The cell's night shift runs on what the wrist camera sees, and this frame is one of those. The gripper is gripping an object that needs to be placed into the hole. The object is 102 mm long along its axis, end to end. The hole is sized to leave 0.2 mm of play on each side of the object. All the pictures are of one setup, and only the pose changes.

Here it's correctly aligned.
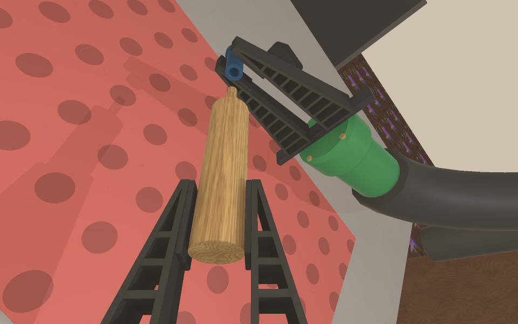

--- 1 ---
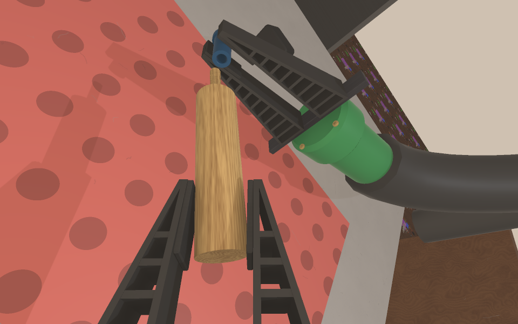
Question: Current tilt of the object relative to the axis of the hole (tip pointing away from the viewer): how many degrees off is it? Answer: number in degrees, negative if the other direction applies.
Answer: -6.1
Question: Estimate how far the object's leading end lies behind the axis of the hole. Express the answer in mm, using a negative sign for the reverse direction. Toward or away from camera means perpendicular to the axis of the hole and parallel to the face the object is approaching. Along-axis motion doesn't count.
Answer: -3.8
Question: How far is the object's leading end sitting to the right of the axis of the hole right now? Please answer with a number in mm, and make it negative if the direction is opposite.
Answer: -3.1
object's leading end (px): [215, 71]
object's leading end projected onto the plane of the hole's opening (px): [217, 52]

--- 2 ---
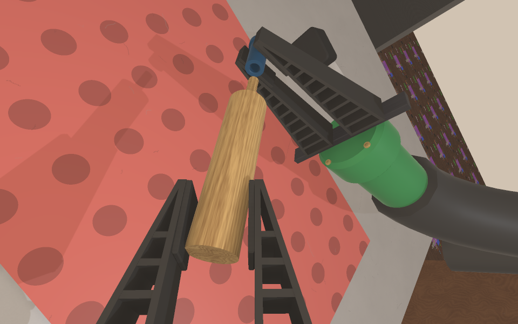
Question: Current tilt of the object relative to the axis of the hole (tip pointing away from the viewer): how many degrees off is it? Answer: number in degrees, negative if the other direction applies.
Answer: 0.0
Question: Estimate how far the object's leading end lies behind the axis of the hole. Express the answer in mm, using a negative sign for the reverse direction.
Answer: -0.5
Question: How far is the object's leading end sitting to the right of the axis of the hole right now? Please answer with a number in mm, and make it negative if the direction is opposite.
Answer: 1.2
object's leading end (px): [253, 80]
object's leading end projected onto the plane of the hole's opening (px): [256, 68]

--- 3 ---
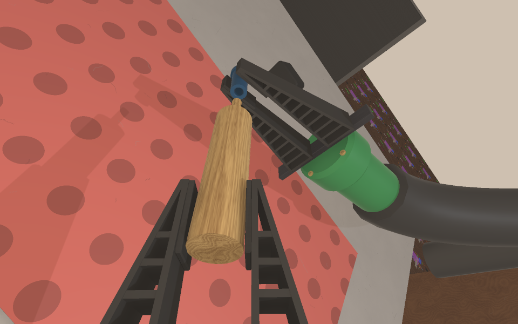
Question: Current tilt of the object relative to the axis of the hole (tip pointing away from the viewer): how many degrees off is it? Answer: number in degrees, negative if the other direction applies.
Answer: 3.3
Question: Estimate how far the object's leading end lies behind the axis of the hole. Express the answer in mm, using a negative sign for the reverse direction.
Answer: -5.2
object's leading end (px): [236, 102]
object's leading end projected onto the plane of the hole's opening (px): [238, 85]

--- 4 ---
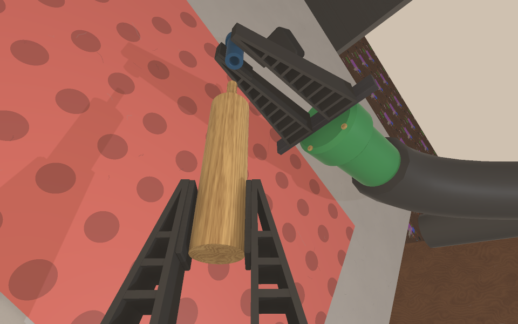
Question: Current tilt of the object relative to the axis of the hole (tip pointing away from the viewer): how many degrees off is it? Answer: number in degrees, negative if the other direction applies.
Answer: 0.0
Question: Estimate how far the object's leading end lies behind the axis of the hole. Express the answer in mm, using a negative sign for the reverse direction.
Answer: 1.6
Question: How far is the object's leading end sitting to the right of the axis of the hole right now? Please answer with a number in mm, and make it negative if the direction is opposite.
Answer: 0.2
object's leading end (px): [232, 84]
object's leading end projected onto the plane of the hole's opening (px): [234, 63]

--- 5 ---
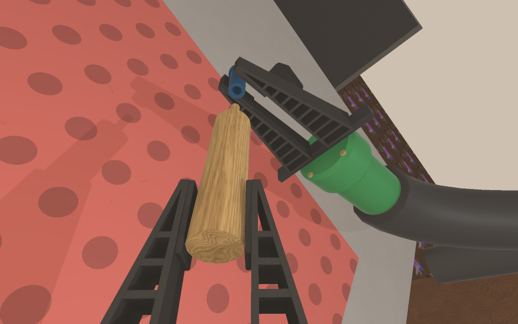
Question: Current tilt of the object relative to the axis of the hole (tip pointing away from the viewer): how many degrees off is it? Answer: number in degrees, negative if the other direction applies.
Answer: 4.7
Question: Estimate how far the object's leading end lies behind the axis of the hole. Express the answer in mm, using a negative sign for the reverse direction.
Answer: 1.3
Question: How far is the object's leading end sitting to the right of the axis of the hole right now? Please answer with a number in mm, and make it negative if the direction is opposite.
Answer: 0.2
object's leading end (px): [235, 107]
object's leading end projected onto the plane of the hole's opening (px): [236, 92]

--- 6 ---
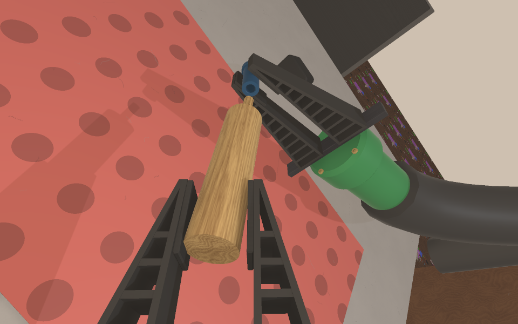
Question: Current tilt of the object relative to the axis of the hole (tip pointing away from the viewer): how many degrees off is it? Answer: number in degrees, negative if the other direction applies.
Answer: 3.5
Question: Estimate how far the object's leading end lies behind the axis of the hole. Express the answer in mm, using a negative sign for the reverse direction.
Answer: -3.4
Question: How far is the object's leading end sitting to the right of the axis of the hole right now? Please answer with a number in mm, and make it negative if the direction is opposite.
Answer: -0.6
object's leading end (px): [248, 99]
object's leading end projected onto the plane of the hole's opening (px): [249, 84]

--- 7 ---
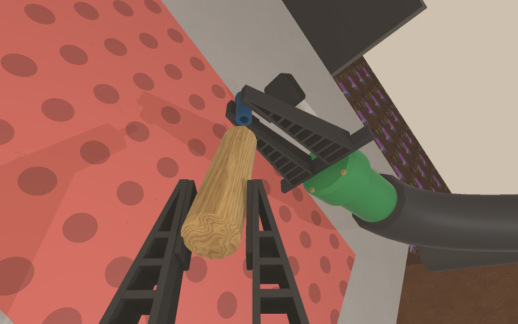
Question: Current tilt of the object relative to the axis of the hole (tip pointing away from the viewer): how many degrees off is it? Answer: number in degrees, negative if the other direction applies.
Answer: 20.9
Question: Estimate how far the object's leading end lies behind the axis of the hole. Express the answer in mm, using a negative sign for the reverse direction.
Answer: -4.0
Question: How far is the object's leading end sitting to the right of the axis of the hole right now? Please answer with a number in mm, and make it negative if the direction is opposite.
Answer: 0.1
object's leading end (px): [243, 129]
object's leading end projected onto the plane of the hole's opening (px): [244, 115]
